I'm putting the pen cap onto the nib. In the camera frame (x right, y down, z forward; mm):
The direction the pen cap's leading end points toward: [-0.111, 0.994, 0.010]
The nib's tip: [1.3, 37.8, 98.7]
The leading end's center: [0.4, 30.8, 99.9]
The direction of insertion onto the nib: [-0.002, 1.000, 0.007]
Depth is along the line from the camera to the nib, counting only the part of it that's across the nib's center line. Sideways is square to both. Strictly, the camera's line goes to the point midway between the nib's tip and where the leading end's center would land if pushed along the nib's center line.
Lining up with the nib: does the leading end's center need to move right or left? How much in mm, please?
1.0 mm right
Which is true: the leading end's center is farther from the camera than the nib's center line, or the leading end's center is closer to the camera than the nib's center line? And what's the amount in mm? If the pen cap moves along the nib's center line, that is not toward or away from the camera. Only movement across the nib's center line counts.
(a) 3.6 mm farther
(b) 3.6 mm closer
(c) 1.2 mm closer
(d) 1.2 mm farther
d
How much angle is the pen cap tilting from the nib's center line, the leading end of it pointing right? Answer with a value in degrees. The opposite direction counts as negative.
-6
